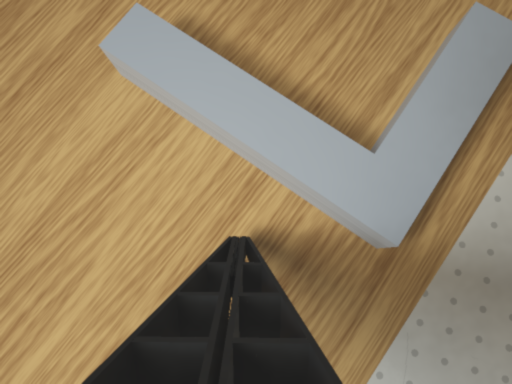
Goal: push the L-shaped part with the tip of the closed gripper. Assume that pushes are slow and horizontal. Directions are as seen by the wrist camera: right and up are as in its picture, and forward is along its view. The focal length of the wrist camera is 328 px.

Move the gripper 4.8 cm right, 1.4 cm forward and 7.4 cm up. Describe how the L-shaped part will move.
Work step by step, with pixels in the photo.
The push goes from [239, 245] to [335, 95].
In the photo, it goes mostly up.
The center of mass is at [323, 117].
The push's line passes through the center of mass.
Pushing up, through the center of mass, slides it with almost no turn.
Answer: It slides along with almost no turn.

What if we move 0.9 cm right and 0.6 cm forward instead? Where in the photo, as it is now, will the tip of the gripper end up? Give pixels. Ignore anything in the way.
[258, 243]
